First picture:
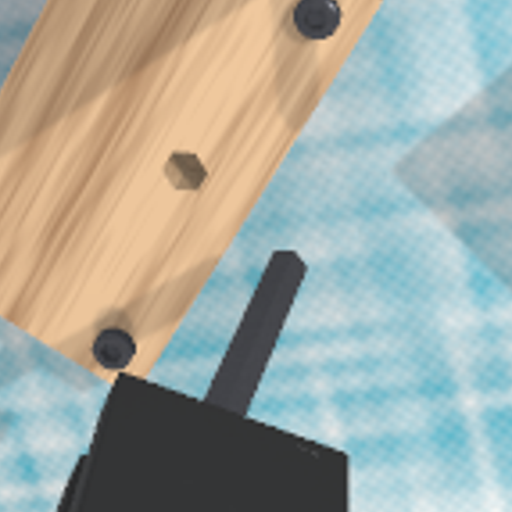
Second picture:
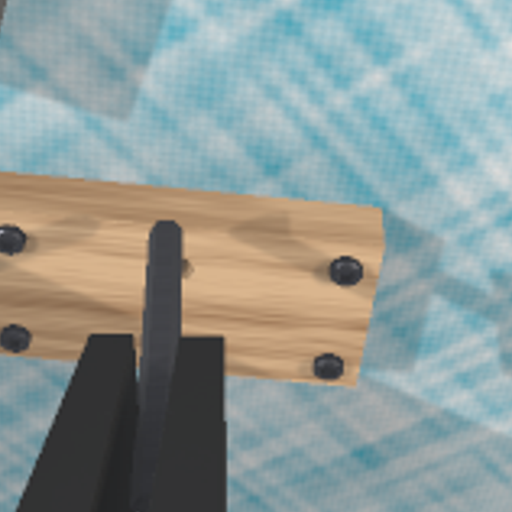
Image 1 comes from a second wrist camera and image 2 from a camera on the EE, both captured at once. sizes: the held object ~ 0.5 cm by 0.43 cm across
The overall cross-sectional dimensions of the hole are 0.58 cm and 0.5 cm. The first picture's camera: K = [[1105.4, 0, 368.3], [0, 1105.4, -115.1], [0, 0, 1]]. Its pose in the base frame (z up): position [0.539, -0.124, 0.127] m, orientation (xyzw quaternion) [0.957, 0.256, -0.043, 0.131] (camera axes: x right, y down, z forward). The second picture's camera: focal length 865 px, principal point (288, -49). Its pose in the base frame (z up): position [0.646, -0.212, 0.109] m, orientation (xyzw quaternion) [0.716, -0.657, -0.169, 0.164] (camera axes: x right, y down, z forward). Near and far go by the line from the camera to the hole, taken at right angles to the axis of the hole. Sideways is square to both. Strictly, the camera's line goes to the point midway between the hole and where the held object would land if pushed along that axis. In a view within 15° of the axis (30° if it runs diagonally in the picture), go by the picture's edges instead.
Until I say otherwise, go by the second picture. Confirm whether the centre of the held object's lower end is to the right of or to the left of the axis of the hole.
Left

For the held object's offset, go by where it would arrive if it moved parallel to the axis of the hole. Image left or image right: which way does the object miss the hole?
Image left

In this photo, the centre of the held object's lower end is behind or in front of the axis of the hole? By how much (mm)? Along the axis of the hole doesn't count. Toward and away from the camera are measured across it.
15.7 mm in front

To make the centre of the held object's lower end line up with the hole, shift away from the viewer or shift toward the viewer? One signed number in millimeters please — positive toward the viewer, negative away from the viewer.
-15.7

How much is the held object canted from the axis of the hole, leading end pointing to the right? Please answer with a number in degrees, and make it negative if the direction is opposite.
-7

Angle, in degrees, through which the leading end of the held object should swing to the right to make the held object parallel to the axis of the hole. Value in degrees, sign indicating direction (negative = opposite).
7
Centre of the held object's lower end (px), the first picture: (287, 264)
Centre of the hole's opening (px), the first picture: (184, 171)
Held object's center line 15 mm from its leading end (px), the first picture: (246, 357)
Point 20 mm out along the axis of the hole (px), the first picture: (124, 263)
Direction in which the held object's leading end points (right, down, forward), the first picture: [0.22, -0.32, 0.92]
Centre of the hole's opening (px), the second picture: (177, 270)
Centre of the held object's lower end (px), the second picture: (166, 229)
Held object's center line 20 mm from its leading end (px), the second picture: (160, 349)
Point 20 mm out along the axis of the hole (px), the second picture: (157, 381)
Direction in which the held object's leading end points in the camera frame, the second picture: [-0.09, -0.48, 0.88]
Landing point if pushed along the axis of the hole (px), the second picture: (173, 195)
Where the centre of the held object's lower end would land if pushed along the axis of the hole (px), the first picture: (300, 232)
